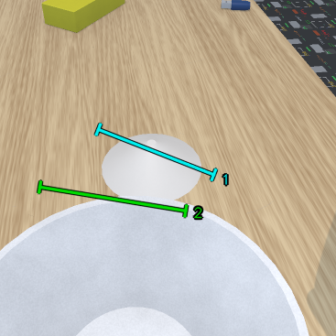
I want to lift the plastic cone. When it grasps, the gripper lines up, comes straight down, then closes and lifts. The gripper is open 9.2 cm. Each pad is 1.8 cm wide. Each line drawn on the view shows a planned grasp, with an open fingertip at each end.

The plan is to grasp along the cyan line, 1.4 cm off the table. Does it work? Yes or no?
No
